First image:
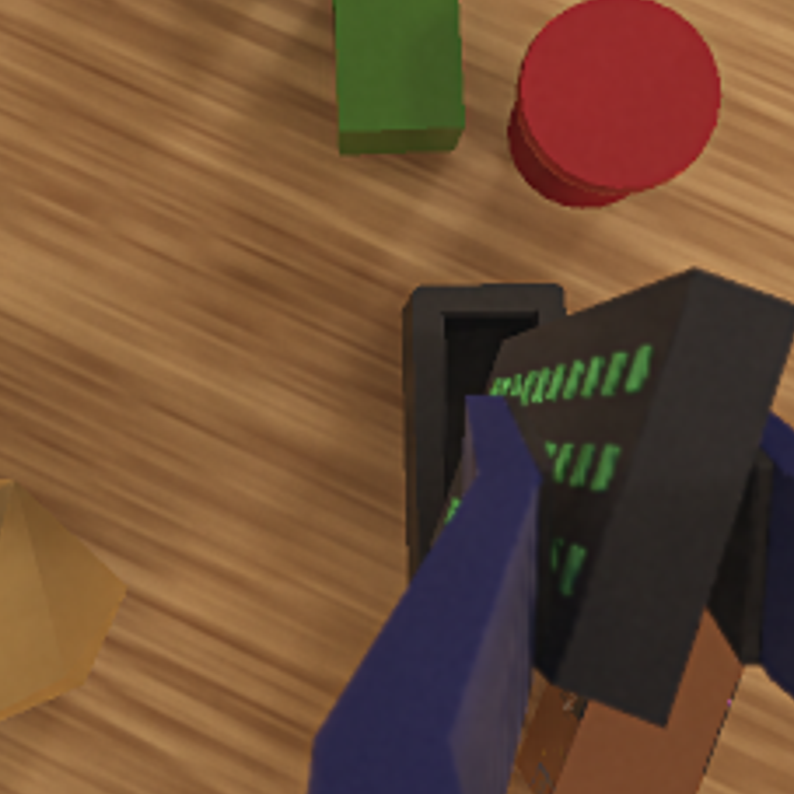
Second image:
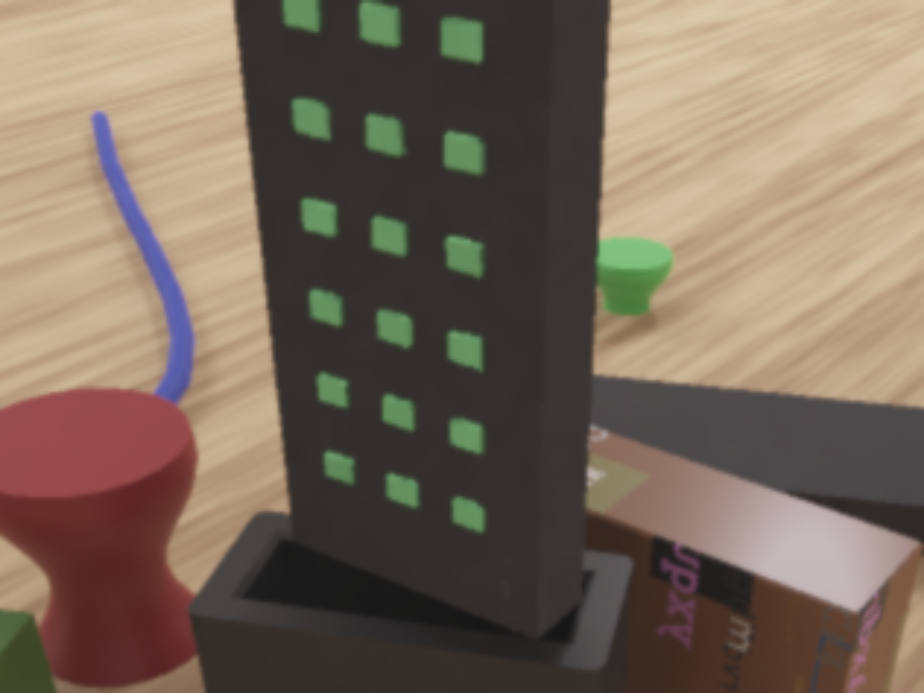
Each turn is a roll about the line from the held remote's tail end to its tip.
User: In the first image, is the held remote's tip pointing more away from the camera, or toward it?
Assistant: away

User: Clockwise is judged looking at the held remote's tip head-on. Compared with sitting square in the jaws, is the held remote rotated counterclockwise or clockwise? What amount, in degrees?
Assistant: 21° counterclockwise
